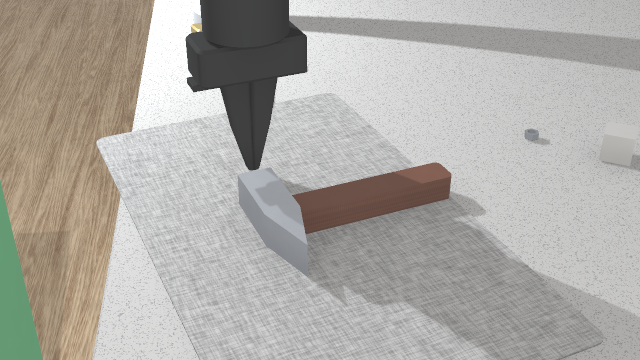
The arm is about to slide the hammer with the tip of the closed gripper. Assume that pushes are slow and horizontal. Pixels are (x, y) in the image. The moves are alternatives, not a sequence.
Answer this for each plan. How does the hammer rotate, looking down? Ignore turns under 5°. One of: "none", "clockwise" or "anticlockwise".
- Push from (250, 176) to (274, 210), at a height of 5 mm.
none
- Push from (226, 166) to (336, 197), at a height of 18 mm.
clockwise
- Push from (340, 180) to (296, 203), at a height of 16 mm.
clockwise
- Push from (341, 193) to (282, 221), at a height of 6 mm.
clockwise
